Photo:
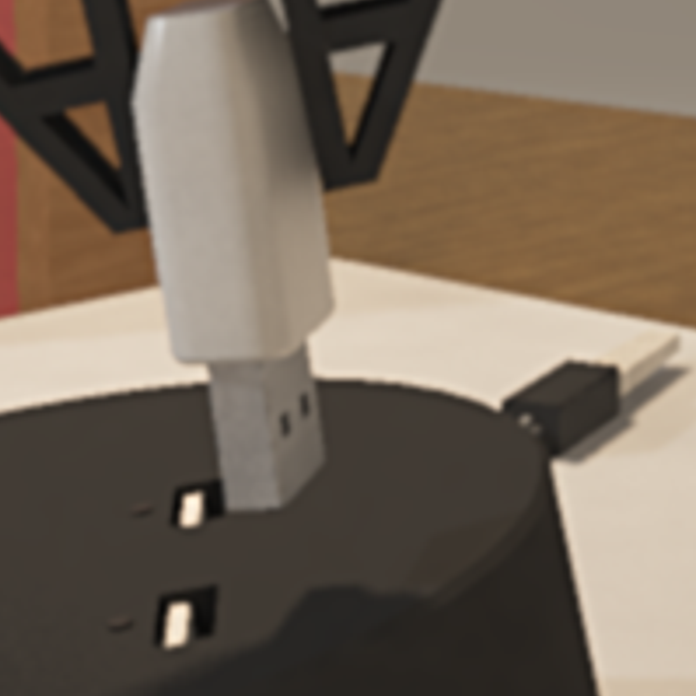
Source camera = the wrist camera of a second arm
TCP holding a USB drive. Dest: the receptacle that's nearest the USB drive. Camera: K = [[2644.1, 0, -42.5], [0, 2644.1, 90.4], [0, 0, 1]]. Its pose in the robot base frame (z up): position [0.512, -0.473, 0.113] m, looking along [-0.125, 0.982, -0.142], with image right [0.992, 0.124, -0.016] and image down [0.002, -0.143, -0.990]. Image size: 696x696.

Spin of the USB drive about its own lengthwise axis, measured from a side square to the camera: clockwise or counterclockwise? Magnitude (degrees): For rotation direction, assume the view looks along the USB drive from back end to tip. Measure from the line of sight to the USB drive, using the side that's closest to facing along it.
clockwise, 19°

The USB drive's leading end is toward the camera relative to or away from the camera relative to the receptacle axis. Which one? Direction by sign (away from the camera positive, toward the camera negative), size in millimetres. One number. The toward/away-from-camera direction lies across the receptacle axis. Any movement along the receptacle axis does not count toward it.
-1.6

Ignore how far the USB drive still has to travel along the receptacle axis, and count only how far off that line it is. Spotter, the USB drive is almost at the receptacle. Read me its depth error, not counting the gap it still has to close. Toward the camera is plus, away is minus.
+1.6 mm

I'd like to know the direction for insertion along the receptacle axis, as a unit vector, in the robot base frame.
[0.21, 0.00, -0.98]

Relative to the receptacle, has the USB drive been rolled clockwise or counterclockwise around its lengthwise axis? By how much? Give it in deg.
clockwise, 17°

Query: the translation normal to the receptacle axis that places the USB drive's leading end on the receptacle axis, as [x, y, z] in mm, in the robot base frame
[-9.1, 0.8, -2.0]

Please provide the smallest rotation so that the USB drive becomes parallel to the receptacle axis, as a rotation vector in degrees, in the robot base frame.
[0, -4, 0]

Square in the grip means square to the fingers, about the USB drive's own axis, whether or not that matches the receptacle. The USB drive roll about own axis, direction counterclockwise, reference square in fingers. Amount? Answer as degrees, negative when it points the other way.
-17

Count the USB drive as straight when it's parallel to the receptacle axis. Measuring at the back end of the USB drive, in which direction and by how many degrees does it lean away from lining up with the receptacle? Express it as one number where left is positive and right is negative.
-4°

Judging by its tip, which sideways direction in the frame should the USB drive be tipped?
Right
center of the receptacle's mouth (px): (186, 614)
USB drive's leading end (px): (277, 487)
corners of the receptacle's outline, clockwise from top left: (159, 594), (219, 583), (215, 636), (151, 647)
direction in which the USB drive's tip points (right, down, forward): [0.15, 0.98, 0.12]
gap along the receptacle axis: 9.1 mm
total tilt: 4°
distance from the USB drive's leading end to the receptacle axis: 9.3 mm
